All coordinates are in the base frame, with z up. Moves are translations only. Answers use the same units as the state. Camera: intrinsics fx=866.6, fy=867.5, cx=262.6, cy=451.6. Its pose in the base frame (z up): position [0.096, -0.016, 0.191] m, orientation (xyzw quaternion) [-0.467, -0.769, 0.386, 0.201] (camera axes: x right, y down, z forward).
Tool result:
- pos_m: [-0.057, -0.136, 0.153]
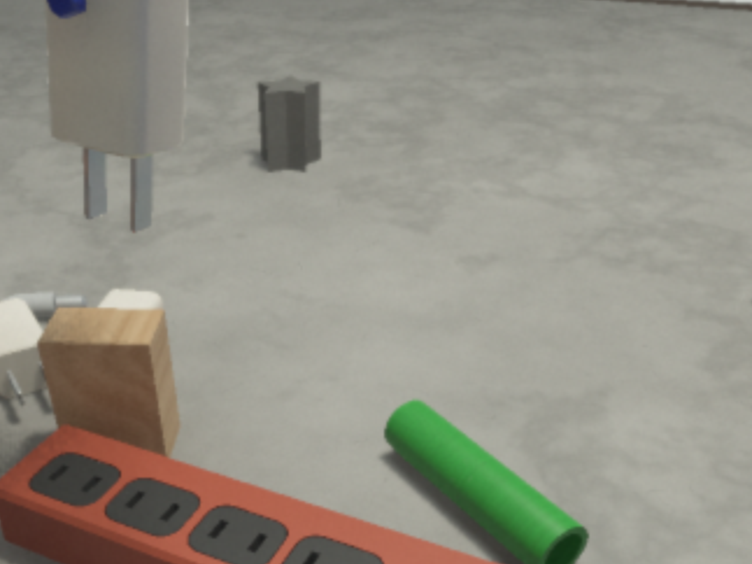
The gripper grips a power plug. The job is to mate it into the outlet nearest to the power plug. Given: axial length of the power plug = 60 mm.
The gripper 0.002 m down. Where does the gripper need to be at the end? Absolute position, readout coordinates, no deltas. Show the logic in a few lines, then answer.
Now at [-0.057, -0.136, 0.153]
Move by [0.000, 0.000, -0.002]
x: -0.057 + 0.000 = -0.057
y: -0.136 + 0.000 = -0.136
z: 0.153 - 0.002 = 0.151
So: [-0.057, -0.136, 0.151]
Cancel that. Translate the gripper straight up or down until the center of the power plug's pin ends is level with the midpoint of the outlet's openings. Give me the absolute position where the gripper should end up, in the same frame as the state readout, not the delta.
[-0.057, -0.136, 0.064]
